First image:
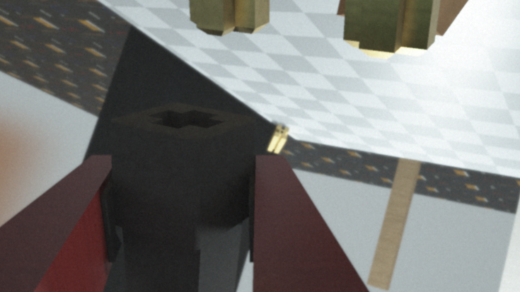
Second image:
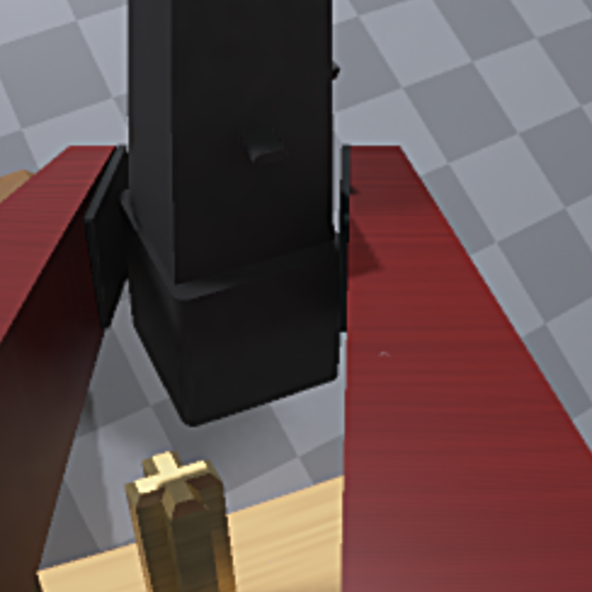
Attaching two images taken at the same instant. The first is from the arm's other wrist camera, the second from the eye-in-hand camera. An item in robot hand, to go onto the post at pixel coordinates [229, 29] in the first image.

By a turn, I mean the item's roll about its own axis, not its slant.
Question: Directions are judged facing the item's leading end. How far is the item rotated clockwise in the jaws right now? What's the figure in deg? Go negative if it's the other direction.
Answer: 28
